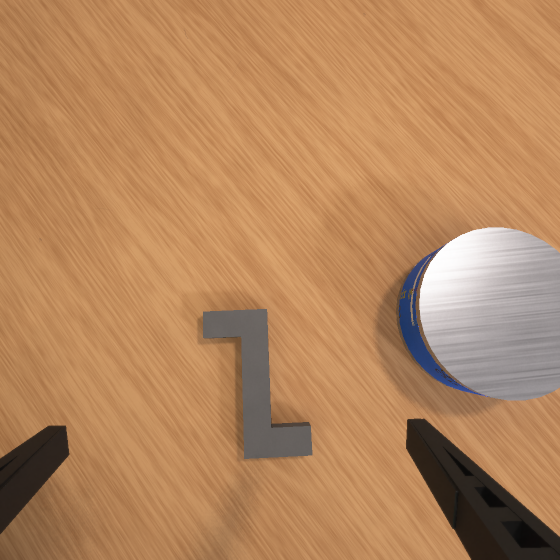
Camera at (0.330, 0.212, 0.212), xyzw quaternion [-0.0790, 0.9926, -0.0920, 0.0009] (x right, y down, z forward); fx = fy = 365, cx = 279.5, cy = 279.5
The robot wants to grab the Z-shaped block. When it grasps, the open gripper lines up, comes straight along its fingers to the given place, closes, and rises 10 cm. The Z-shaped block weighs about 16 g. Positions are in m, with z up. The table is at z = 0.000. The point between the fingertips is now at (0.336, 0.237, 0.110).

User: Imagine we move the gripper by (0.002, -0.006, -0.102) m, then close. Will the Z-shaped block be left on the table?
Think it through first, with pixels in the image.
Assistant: Open fingertips: (173, 380) and (337, 377)
Their height above the table: 0.008 m
Way in: clear.
The fingers overlap it by 0.005 m from their tips.
Width at the pads: 0.014 m
Once gripped, the pads press on it head-on.
Weight: about 16 g
Center of mass: (256, 380)
The pads can hold that.
Answer: No.

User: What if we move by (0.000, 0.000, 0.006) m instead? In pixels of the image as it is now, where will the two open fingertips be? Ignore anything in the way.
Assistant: (54, 446) and (414, 439)
